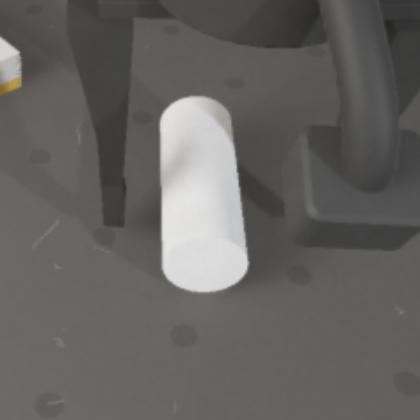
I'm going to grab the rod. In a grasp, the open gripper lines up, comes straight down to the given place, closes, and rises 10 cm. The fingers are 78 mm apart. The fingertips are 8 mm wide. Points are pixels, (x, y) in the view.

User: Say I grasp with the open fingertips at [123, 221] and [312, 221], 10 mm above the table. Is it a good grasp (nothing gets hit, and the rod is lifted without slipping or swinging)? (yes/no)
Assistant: yes
